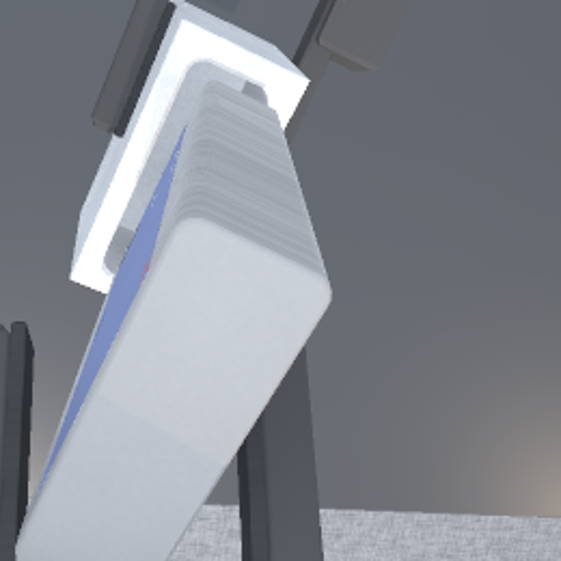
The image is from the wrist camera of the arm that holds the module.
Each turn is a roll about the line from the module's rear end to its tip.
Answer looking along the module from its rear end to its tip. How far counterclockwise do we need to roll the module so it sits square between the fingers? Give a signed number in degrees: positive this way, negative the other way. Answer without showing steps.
+25
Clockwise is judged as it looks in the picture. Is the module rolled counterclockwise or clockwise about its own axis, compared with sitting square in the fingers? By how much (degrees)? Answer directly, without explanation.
25 degrees clockwise
